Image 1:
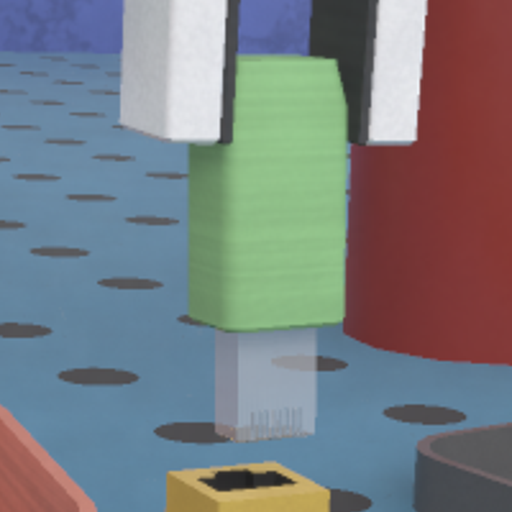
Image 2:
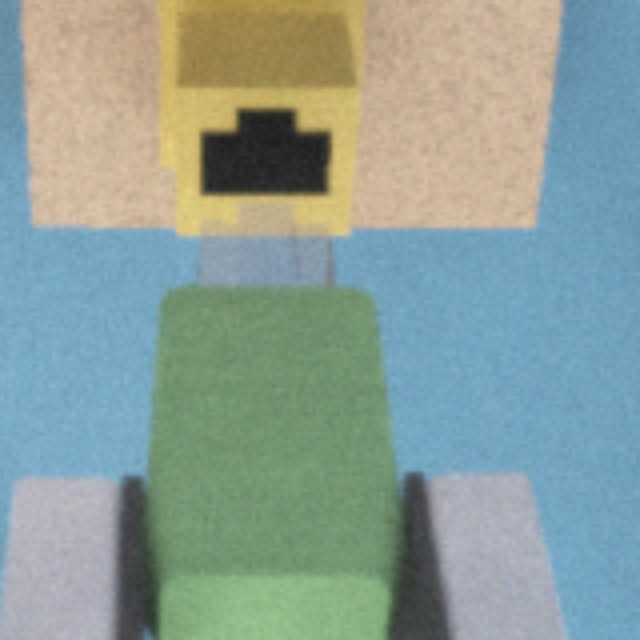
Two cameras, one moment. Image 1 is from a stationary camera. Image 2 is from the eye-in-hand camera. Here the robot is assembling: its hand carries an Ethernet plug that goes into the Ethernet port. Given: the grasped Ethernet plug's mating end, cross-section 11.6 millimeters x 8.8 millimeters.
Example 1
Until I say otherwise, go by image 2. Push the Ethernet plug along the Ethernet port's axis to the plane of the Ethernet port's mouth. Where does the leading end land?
(261, 207)

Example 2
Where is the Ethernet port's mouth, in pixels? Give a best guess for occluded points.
(265, 163)

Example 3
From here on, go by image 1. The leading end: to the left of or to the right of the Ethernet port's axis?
right

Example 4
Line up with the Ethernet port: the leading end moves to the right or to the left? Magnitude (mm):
left, 2.1 mm

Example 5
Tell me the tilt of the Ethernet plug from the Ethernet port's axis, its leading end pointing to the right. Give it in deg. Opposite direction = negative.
2

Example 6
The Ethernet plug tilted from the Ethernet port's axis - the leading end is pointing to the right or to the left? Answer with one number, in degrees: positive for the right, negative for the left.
2

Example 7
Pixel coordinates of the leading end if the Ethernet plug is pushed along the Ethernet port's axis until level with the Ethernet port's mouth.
(262, 490)

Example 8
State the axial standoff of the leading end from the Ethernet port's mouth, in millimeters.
7.7 mm

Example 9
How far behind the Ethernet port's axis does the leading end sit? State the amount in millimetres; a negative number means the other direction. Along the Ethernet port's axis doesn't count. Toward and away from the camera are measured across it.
-4.4

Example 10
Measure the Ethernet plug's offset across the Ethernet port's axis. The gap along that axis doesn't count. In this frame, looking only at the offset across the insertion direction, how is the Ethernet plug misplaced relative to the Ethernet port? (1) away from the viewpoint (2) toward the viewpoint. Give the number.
2

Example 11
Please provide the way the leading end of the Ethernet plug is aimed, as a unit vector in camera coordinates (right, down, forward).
[-0.02, 0.96, 0.29]

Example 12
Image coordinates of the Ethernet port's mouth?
(247, 481)

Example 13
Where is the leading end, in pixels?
(264, 434)

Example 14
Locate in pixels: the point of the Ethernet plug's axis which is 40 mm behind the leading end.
(267, 126)

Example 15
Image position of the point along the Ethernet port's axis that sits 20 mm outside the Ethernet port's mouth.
(252, 335)

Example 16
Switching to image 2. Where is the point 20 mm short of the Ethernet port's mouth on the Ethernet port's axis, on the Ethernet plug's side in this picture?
(273, 286)

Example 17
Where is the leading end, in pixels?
(264, 253)

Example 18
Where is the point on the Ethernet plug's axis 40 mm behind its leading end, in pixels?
(271, 551)
